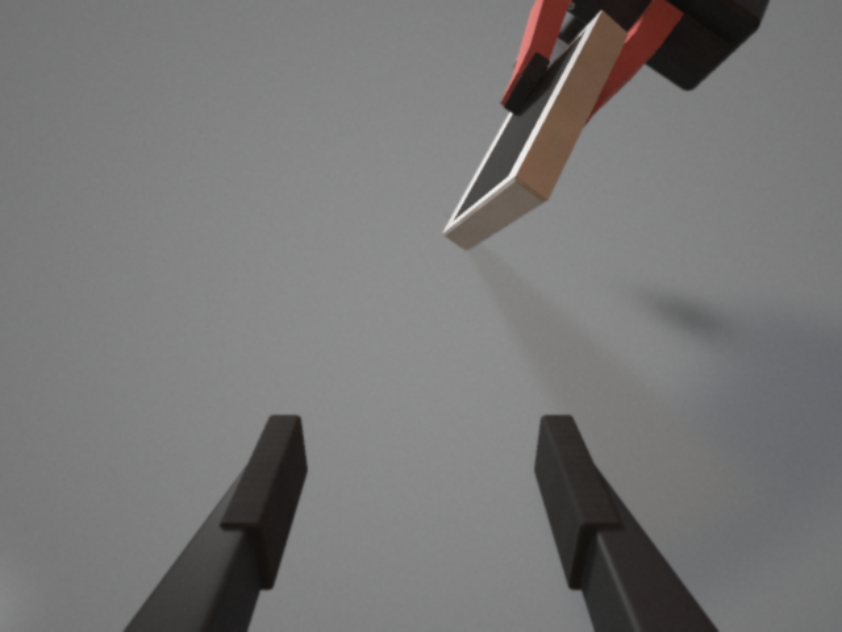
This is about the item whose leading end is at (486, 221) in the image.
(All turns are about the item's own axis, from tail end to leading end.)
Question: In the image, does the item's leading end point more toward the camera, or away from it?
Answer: toward
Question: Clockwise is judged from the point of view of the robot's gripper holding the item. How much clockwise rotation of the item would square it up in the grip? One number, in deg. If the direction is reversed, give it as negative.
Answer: 9
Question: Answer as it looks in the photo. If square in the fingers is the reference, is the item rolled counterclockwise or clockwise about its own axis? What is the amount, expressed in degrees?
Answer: 9° clockwise
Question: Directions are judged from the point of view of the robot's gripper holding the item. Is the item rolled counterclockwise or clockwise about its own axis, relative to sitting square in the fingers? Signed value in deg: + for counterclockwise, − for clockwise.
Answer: 9
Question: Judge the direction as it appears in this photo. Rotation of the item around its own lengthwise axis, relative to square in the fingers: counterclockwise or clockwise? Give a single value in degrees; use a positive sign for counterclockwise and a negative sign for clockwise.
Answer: -9
